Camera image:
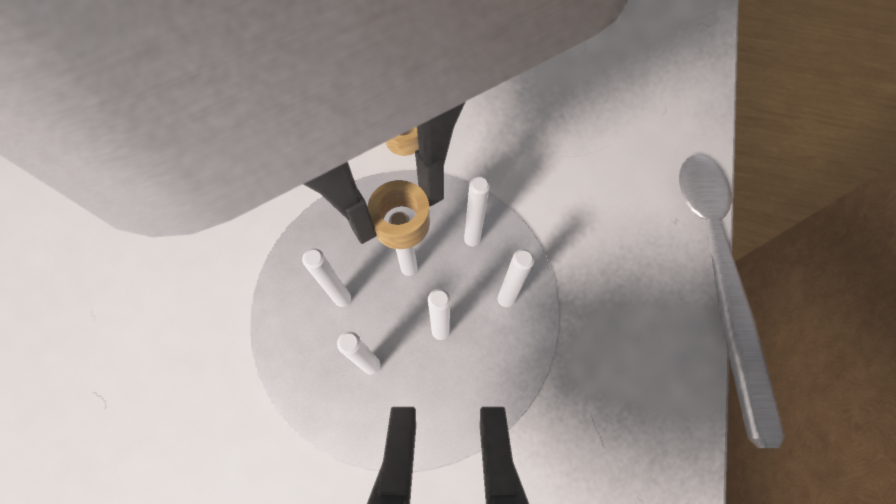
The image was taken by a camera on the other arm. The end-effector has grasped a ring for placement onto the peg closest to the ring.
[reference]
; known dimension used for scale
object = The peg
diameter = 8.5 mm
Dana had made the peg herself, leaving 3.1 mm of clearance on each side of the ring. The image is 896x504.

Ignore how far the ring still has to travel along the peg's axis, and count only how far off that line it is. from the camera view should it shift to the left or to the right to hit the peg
to the left
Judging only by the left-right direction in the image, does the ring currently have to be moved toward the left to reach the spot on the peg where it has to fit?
Yes
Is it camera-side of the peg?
Yes.
